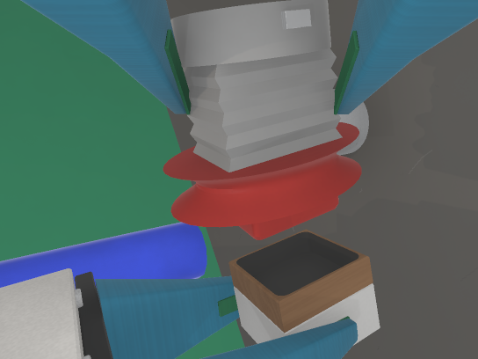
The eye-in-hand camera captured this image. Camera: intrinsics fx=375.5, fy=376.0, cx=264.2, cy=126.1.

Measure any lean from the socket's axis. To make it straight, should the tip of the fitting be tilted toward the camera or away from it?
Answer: The tip should be tilted 6° toward the camera.
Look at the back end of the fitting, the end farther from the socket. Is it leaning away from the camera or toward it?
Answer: Toward it
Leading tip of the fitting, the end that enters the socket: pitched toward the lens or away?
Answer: Away
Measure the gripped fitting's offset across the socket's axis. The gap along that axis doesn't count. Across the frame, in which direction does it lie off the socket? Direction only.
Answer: left
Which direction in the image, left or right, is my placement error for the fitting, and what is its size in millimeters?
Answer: Left, 3.5 mm
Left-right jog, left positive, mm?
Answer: -3.5 mm
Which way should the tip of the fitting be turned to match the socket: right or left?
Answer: Right
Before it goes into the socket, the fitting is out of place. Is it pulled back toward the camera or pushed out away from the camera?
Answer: Pulled back
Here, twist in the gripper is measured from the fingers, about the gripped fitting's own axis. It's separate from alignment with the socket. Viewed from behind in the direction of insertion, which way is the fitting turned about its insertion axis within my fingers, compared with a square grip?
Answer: Anticlockwise
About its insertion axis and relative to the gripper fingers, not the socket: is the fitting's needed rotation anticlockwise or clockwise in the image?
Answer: clockwise
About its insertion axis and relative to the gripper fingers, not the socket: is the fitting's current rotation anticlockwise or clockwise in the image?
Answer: anticlockwise
